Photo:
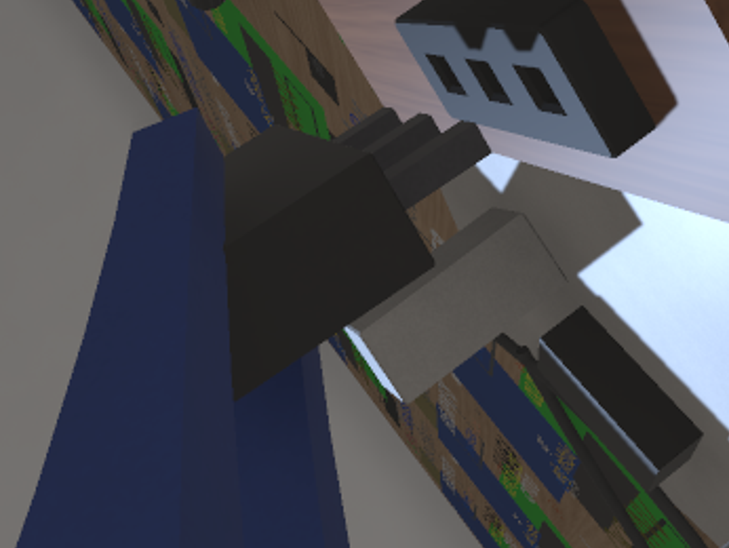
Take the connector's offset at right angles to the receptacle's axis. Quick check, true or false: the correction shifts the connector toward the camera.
False
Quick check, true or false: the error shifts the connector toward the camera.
True
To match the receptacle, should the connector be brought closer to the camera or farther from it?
Farther
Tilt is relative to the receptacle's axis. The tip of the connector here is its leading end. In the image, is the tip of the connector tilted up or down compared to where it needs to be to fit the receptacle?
down
